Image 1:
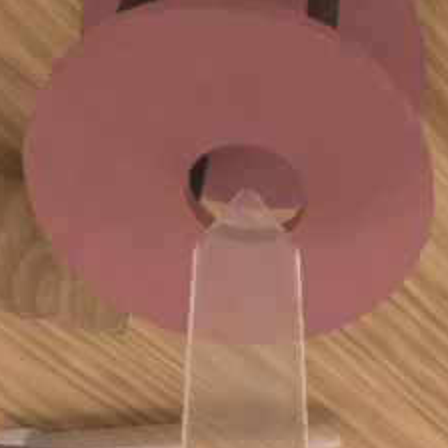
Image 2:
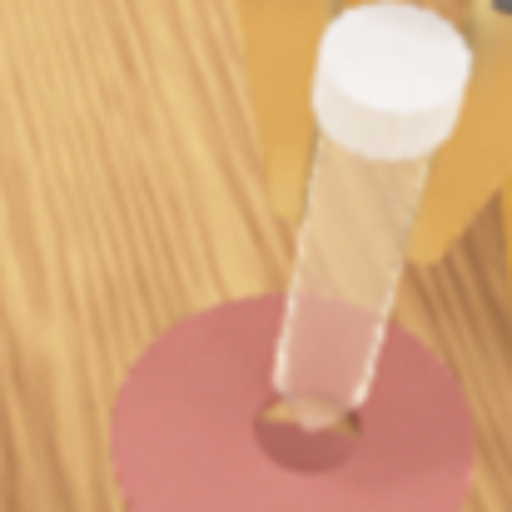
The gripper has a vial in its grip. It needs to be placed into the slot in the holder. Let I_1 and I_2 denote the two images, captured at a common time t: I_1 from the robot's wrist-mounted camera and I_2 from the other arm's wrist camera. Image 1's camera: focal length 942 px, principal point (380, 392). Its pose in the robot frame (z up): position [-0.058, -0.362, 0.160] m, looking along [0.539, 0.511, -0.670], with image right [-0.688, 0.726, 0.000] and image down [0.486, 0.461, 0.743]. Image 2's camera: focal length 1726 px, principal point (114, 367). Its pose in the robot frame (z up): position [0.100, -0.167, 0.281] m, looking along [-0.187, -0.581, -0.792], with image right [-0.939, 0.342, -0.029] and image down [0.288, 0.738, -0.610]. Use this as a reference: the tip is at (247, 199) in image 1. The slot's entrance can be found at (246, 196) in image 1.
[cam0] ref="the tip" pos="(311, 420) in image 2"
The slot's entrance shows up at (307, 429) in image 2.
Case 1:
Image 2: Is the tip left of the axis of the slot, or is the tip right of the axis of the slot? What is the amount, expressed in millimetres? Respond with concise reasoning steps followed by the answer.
Tip at (311, 420), slot at (307, 429)
Gap along the axis ≈ 1.8 mm
Pushed straight in, it lands at (311, 427)
Its miss has a component of 3.2 px right
Scale that way ≈ 5.96 px/mm
Offset = 3.2 / 5.96 = 0.5 mm
So: 0.5 mm right
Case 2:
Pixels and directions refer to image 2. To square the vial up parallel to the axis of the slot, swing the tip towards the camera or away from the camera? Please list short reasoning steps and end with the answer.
If it were straight, the vial would be seen about 36° from end-on
It's seen about 32° from end-on
Its back end leans 36 - 32 = 4° towards the camera, so its tip points away from the camera
So: towards
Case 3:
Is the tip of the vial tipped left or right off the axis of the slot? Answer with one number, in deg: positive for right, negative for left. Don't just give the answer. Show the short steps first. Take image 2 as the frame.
Tip at (311, 420)
50 mm back along its center line: (352, 242)
If it were straight, that would be at (333, 219)
The difference has a component of 21.7 px right
At about 6.97 px/mm, that's 21.7 / 6.97 = 3.1 mm
Its back end leans asin(3.1 / 50) = 4° that way, so its tip points left
So: -4
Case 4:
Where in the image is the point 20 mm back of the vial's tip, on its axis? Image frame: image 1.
(246, 294)
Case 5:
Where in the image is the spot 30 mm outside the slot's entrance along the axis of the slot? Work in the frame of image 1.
(224, 335)
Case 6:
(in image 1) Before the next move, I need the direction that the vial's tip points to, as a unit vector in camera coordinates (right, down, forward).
[-0.08, -0.78, 0.62]
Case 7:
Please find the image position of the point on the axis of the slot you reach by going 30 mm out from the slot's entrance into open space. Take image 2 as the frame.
(319, 316)
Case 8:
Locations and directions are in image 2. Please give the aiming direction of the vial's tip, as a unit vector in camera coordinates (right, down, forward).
[-0.02, 0.54, 0.84]
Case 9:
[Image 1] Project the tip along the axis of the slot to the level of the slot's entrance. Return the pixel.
(248, 192)
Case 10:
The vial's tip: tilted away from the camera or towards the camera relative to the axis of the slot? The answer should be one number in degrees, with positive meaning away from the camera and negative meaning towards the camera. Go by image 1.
-2
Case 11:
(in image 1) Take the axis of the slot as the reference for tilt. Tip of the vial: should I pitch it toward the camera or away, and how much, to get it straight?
Away, 2°
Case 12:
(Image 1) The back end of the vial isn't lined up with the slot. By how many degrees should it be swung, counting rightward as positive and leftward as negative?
-5°
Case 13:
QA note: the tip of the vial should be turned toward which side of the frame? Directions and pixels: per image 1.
Right
